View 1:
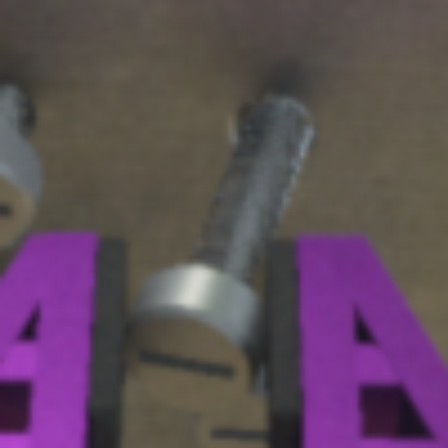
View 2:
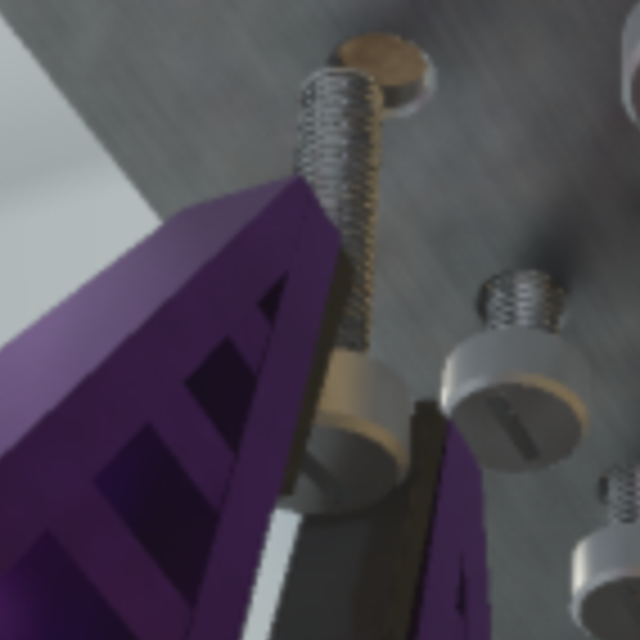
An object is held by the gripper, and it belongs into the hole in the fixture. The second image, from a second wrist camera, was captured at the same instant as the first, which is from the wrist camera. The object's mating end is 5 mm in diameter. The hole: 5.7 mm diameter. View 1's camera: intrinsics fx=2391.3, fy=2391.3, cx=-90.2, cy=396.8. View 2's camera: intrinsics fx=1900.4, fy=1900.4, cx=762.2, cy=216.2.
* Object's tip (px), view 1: [280, 122]
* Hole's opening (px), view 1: [272, 130]
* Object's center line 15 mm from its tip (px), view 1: [229, 252]
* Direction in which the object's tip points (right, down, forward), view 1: [0.34, -0.67, 0.66]
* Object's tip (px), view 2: [343, 93]
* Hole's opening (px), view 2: [380, 76]
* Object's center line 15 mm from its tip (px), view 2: [328, 291]
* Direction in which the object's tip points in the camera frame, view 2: [-0.09, -0.77, 0.64]
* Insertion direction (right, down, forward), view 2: [-0.04, -0.67, 0.74]
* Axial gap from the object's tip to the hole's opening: 2 mm
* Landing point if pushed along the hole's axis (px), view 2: [346, 77]
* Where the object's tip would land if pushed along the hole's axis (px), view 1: [282, 109]
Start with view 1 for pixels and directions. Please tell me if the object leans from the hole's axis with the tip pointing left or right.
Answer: Right
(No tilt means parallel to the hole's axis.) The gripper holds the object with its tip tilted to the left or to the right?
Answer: The tip is tilted to the right.
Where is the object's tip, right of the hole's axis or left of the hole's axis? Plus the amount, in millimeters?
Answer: 0 mm
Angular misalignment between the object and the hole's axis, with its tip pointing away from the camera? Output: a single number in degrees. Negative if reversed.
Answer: -1
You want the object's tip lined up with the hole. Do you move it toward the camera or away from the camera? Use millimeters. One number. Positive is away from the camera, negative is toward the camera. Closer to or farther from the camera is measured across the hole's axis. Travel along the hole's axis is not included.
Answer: +2
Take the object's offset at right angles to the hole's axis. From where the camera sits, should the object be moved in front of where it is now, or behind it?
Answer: behind
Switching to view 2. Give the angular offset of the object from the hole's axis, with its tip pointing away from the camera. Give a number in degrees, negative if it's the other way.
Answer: -7
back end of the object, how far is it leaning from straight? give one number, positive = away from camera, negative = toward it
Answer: +7°
